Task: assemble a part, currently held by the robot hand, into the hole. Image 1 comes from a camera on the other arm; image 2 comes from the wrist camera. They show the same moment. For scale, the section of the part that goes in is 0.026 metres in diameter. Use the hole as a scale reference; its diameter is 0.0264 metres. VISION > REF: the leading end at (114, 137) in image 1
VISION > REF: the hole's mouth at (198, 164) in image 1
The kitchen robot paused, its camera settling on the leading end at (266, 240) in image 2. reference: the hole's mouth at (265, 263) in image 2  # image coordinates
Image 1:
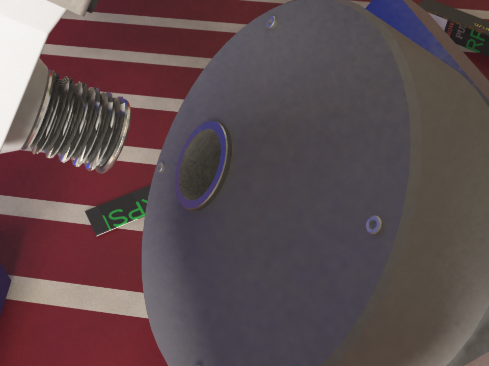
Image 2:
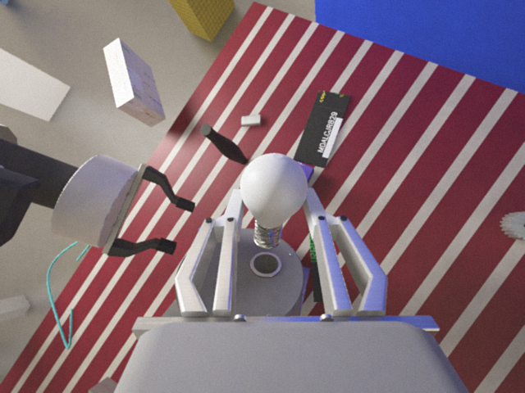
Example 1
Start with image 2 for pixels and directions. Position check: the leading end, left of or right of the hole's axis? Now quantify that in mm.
0 mm
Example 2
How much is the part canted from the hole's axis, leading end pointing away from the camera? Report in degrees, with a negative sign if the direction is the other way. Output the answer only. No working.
-0.2
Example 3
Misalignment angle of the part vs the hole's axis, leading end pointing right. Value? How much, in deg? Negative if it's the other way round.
-3.5
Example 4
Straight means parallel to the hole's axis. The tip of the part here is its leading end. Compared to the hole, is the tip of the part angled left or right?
Left.
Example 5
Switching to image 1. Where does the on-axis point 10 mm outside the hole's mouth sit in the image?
(174, 156)
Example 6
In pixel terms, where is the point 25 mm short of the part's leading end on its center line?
(35, 109)
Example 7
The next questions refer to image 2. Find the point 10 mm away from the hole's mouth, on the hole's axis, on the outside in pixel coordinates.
(266, 256)
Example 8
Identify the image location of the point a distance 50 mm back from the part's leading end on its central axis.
(272, 195)
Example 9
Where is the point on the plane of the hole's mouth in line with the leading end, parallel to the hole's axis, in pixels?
(265, 263)
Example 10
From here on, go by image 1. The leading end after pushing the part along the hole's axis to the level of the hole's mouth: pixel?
(198, 164)
